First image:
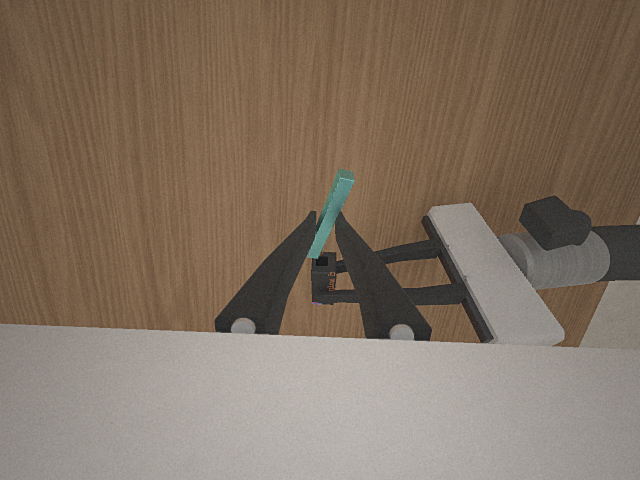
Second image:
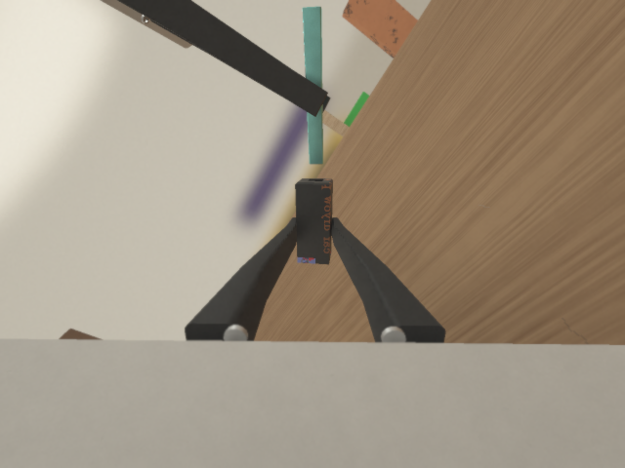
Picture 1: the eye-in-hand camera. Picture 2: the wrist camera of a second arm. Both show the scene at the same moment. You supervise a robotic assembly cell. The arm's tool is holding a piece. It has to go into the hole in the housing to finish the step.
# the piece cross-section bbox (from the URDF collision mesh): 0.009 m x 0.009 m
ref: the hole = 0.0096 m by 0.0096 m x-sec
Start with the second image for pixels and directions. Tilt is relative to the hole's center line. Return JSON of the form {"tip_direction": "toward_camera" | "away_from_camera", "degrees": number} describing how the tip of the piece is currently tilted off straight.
{"tip_direction": "away_from_camera", "degrees": 15.5}
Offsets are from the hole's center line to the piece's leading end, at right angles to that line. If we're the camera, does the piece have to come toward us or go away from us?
toward us
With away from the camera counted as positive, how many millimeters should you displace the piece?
-7.7 mm
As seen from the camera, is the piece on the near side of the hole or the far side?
far
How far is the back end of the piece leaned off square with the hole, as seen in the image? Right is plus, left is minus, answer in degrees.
-1.6°
